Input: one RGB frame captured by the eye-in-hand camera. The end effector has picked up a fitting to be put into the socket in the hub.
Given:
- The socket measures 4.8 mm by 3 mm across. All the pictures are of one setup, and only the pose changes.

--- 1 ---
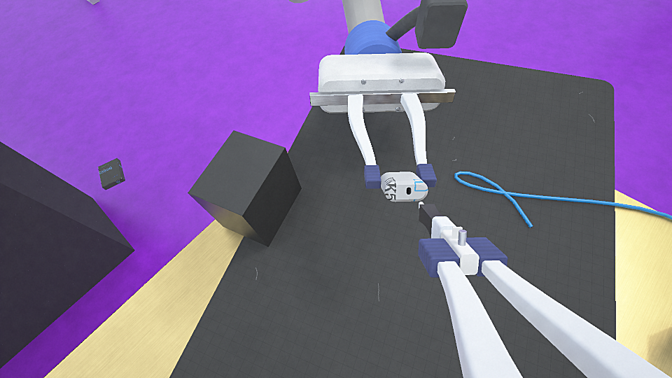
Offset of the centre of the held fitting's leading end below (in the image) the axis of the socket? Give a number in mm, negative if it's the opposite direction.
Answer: 0.0
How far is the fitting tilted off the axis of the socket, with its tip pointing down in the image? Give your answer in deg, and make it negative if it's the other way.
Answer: 0
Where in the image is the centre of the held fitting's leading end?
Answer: (420, 205)
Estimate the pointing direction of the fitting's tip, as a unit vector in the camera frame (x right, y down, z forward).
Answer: [0.00, -0.26, 0.97]

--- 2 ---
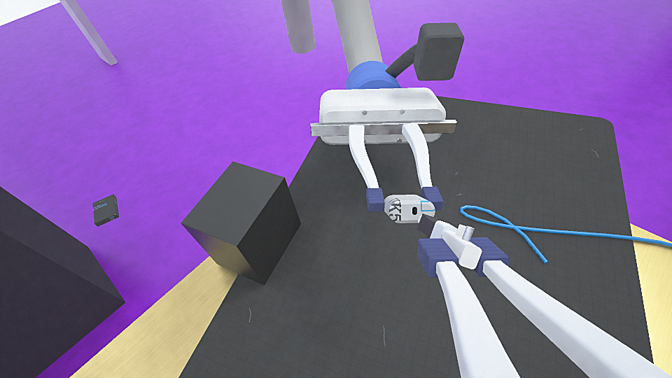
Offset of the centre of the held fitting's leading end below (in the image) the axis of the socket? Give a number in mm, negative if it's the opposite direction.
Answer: 2.3
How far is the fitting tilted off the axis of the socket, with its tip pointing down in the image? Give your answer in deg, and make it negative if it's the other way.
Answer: 0
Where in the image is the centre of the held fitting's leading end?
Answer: (420, 219)
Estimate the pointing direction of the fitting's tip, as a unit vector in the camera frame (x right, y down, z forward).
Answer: [0.00, -0.10, 1.00]
